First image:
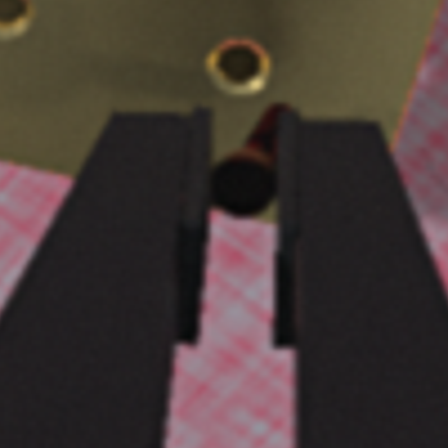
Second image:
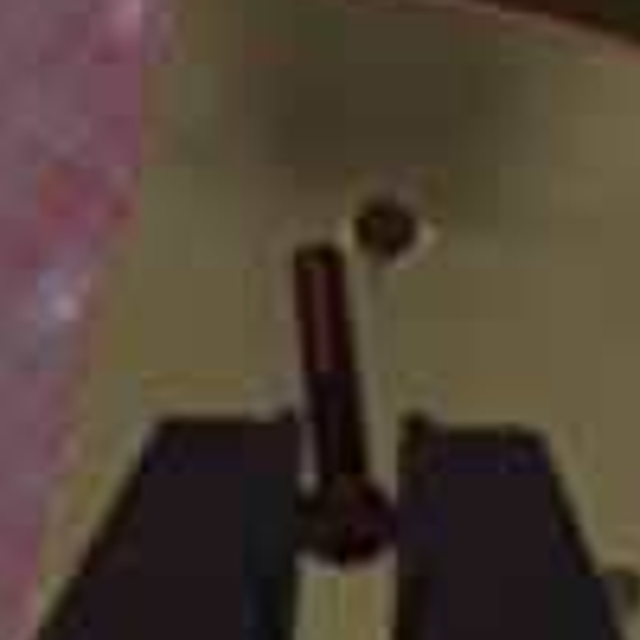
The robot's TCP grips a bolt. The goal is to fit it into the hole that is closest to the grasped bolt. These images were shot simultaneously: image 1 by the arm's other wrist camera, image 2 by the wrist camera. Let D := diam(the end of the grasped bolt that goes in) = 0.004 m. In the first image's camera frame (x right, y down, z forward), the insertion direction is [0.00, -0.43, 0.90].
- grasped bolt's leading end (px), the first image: [280, 119]
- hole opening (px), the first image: [238, 67]
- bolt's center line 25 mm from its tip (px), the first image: [244, 182]
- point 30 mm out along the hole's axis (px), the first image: [226, 212]
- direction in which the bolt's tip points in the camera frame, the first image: [0.12, -0.18, 0.98]
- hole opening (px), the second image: [385, 236]
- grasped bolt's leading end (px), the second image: [317, 260]
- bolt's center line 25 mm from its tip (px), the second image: [347, 517]
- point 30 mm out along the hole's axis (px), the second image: [375, 439]
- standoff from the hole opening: 0.82 cm
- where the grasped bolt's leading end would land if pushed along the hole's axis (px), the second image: [322, 211]
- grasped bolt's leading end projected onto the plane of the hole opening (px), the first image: [281, 83]
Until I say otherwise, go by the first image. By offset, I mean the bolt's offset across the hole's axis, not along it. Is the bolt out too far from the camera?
Yes
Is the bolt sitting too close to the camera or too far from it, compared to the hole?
Too far
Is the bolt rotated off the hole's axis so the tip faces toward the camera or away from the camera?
away
